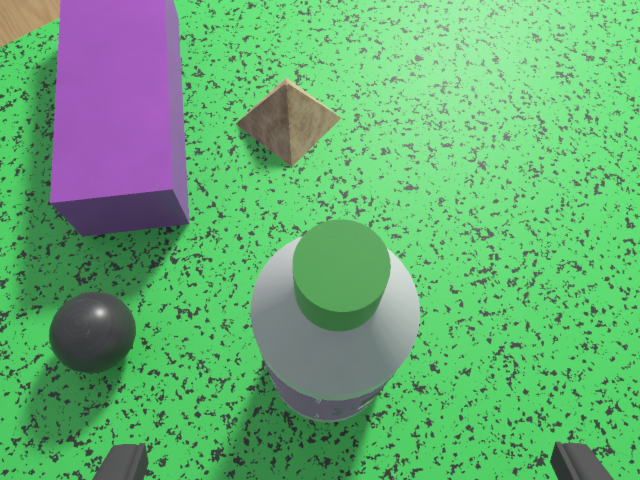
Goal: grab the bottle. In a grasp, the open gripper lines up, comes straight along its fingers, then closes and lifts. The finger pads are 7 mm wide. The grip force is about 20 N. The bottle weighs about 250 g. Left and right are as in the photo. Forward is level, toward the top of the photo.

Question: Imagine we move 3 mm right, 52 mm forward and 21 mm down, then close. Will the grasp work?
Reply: Yes.

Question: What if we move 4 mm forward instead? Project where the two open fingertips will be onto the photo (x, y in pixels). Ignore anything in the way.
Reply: (149, 436) and (549, 435)

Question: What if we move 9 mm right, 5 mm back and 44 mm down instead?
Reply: (208, 475) and (527, 474)
